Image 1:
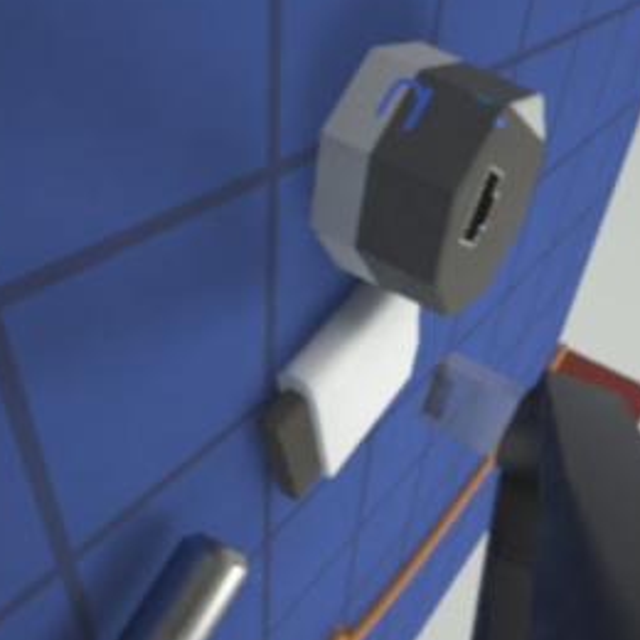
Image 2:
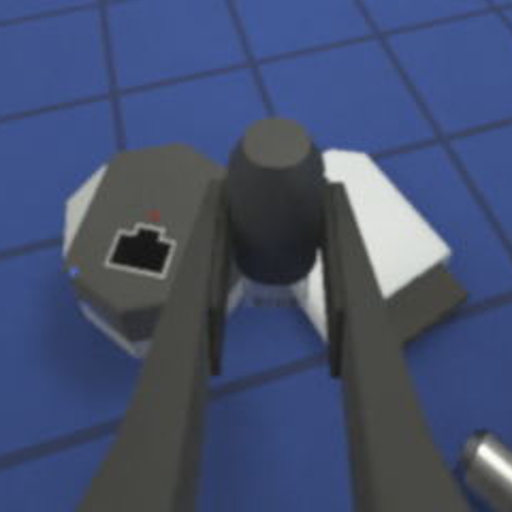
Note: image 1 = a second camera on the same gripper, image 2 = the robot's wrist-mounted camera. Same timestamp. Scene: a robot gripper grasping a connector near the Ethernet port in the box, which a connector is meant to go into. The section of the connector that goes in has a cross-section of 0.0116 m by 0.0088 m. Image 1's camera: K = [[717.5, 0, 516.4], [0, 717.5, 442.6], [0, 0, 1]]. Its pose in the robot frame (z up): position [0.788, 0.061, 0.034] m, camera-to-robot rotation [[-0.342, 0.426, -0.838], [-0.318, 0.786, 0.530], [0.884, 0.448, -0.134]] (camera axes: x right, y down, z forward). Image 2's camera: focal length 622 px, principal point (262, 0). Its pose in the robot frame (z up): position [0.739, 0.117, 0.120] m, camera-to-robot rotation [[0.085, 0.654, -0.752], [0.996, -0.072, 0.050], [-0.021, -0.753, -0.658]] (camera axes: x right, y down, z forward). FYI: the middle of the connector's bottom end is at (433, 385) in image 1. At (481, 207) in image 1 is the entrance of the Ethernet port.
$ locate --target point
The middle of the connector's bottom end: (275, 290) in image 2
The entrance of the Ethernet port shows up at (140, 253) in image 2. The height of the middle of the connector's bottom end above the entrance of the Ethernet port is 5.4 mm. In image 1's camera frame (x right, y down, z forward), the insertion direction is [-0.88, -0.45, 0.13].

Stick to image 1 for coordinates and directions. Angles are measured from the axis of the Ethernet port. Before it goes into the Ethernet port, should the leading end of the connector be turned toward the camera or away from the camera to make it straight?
away
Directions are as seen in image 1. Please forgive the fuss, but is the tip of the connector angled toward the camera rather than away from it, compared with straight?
Yes
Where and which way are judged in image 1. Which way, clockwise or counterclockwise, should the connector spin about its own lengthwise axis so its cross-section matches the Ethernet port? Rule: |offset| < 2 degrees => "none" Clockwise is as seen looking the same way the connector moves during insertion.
clockwise
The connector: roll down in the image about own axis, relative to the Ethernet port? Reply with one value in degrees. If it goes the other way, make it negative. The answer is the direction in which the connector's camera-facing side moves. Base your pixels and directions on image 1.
11.1
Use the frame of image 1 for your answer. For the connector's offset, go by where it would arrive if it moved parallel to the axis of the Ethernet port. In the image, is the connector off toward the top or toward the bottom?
Bottom
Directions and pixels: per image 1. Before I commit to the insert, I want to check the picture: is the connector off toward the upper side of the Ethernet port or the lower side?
It's off toward the lower side in the picture.
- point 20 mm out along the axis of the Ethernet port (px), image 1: (590, 257)
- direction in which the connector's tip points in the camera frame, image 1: [-0.89, -0.44, 0.09]
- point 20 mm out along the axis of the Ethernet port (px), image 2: (124, 201)
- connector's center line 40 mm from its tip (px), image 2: (276, 160)
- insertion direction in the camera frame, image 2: [0.02, 0.75, 0.66]
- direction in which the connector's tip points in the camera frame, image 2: [0.01, 0.78, 0.63]
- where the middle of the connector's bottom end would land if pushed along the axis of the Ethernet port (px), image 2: (276, 303)
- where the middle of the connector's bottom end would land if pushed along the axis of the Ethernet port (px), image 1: (406, 371)
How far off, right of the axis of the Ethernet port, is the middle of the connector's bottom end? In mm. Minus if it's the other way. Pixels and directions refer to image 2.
25
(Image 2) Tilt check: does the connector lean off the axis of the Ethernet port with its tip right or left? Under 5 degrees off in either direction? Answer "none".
none
